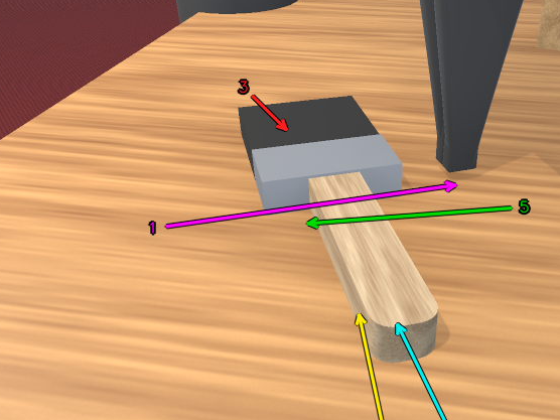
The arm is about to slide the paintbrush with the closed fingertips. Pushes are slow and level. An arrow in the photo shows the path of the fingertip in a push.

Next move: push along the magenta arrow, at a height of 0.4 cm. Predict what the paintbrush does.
It slides, and turns counterclockwise by about 50° (seen from above).
